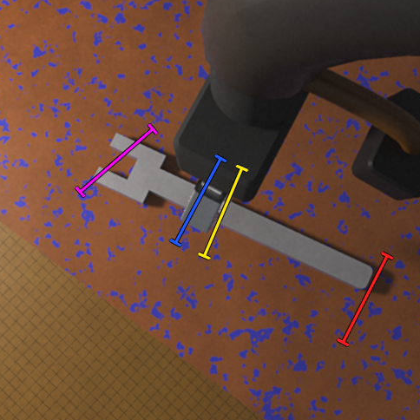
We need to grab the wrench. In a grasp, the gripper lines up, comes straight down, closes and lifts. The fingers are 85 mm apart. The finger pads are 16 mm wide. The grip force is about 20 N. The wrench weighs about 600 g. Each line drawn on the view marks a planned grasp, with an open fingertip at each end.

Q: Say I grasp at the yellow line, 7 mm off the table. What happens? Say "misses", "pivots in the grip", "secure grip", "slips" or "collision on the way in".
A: secure grip
